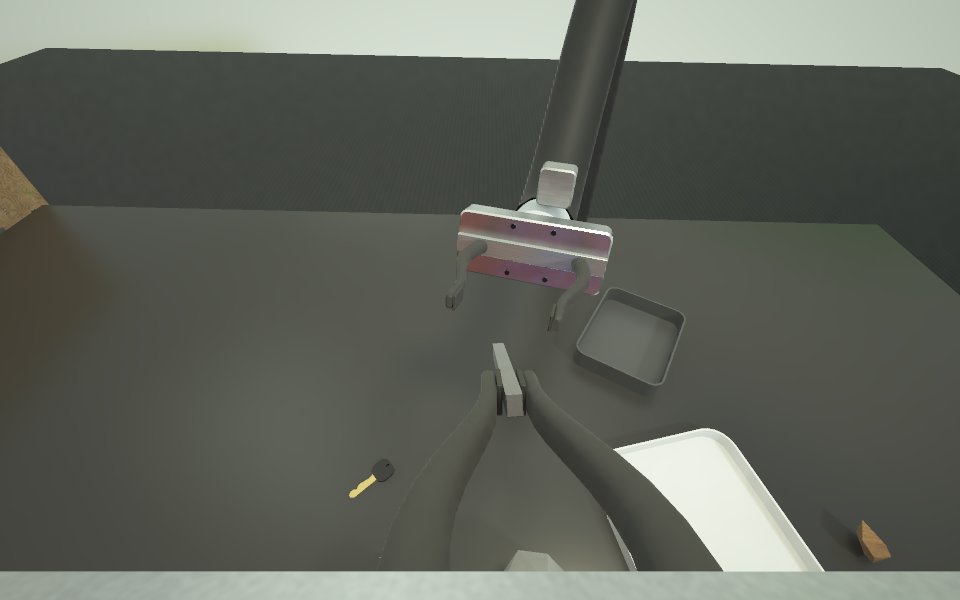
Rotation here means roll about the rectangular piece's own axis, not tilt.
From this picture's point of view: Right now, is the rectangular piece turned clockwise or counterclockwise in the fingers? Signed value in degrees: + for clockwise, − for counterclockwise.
-4
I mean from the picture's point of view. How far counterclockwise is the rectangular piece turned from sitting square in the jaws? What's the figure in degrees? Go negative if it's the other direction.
4
